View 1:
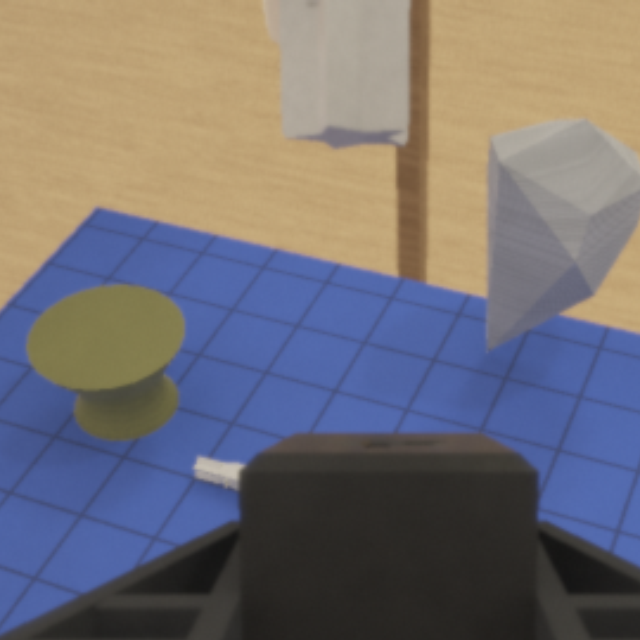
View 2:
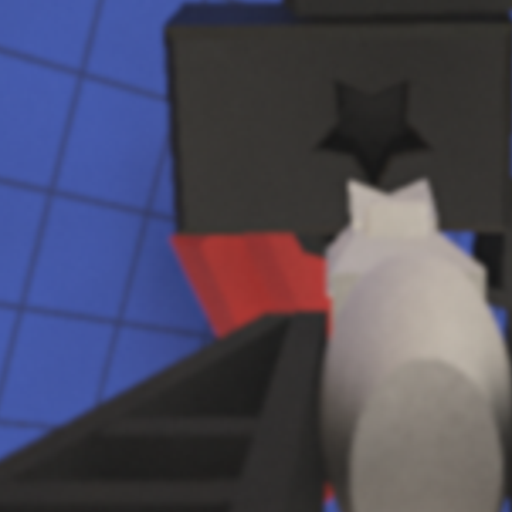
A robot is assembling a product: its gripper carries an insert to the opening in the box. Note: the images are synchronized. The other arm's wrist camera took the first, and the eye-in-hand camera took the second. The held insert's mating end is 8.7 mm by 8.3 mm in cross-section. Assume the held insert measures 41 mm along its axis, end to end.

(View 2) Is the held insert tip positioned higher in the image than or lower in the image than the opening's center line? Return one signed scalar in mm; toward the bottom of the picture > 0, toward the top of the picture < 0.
2.7
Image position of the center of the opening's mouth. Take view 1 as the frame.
(392, 442)
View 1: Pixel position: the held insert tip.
(351, 138)
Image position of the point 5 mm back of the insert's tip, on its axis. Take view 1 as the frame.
(351, 55)
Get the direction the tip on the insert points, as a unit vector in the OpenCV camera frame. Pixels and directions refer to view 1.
[0.00, 0.98, 0.21]
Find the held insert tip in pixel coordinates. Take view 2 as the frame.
(387, 228)
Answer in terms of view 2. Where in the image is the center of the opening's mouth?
(372, 131)
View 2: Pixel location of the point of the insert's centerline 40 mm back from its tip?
(424, 465)
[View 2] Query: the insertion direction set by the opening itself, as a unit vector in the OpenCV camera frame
[-0.02, -0.35, 0.94]
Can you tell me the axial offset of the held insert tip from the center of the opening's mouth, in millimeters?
20.0 mm
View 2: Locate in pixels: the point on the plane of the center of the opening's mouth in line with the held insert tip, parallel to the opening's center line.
(386, 162)
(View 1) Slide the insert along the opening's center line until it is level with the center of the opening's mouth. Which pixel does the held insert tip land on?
(353, 443)
